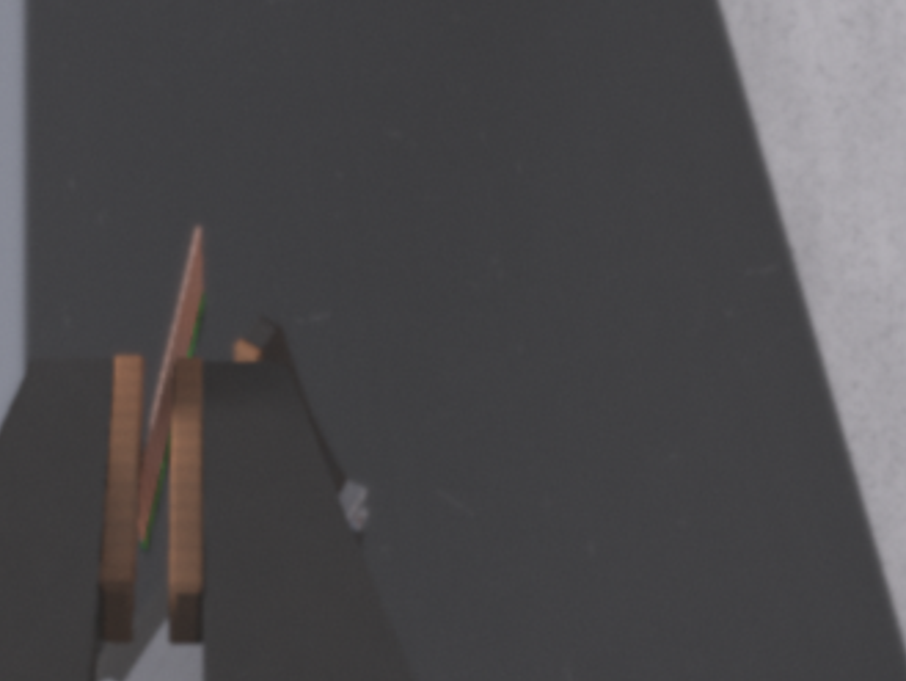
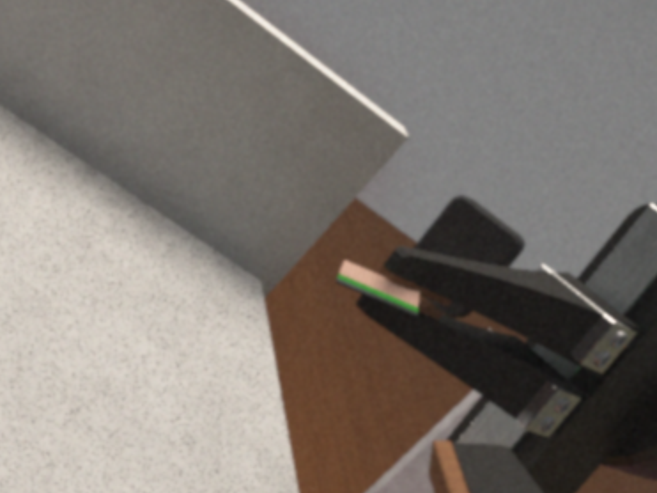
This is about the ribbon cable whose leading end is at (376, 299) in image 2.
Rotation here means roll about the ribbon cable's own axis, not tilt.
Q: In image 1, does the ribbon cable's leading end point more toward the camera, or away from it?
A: Away

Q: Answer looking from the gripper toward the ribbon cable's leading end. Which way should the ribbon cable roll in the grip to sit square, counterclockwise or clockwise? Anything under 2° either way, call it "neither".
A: Counterclockwise
